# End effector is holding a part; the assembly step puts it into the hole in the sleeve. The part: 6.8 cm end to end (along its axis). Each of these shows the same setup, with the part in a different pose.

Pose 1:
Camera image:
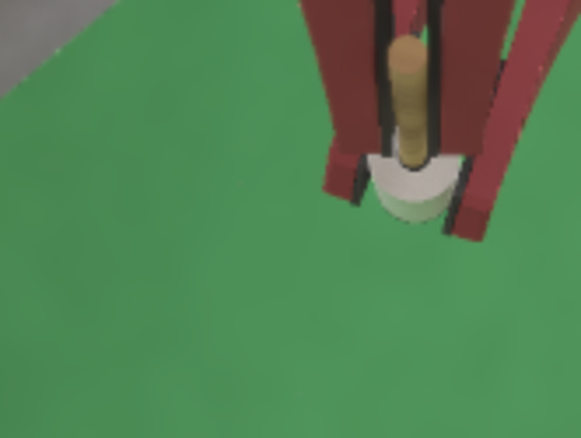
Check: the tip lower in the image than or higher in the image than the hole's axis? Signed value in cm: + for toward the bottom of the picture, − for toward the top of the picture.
0.03
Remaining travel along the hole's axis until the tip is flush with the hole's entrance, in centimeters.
Can't tell exactly from nearly end-on: about 0.00 to 1.30 cm. A side view would help.

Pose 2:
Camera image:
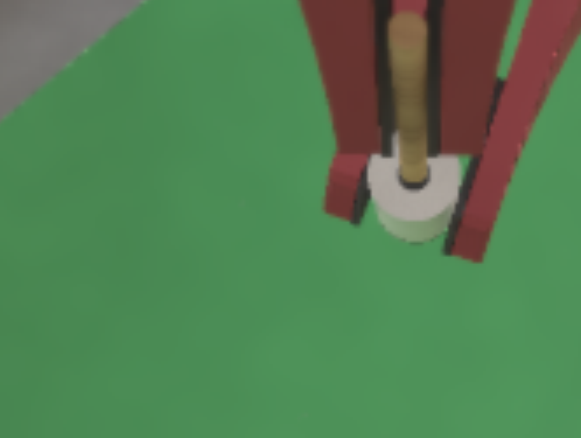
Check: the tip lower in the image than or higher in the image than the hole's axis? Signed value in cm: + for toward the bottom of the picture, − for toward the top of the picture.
0.00
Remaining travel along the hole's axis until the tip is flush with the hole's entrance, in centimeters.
Can't tell exactly from nearly end-on: about 0.00 to 1.50 cm. A side view would help.

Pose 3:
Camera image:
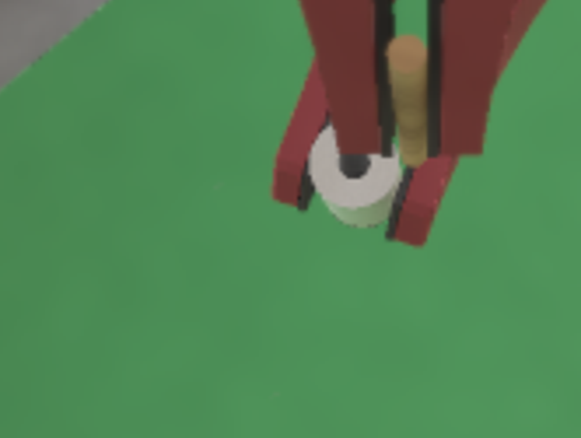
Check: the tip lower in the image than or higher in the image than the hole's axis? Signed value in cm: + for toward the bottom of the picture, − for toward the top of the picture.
0.04
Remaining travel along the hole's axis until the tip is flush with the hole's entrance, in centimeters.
Can't tell exactly from nearly end-on: about 0.00 to 2.30 cm. A side view would help.

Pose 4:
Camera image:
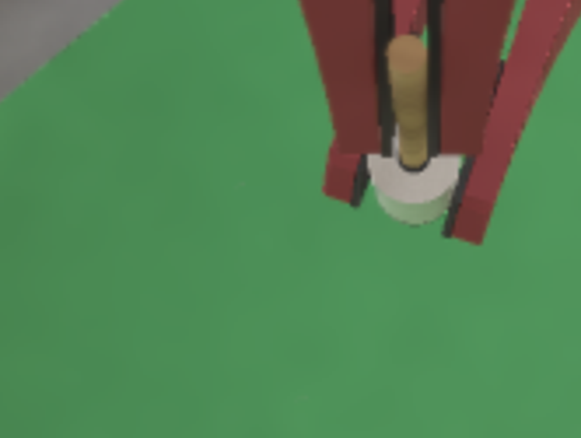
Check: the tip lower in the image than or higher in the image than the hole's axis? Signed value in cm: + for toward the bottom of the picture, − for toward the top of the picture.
0.00
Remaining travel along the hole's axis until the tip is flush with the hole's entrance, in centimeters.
Can't tell exactly from nearly end-on: about 0.00 to 1.30 cm. A side view would help.

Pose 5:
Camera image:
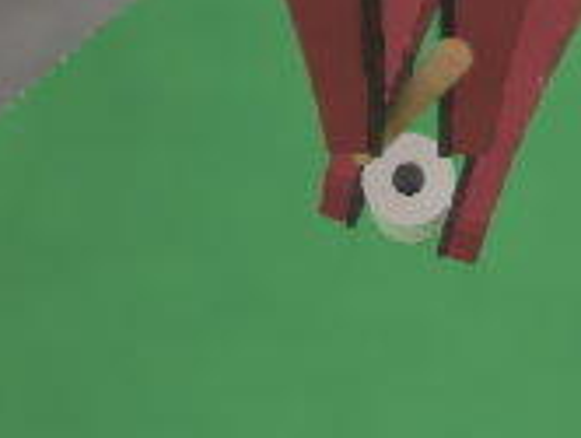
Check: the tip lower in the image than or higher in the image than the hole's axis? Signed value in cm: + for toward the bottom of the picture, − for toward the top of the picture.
-0.34
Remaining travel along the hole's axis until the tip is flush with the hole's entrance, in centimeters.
Can't tell exactly from nearly end-on: about 0.00 to 1.80 cm. A side view would help.

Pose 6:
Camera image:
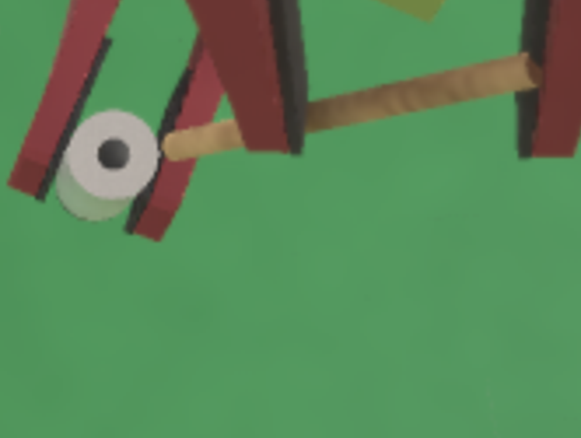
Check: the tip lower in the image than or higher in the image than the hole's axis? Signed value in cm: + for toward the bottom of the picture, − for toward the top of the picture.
0.34
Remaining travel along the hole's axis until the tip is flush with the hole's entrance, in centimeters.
Can't tell exactly from nearly end-on: about 1.60 to 4.00 cm. A side view would help.
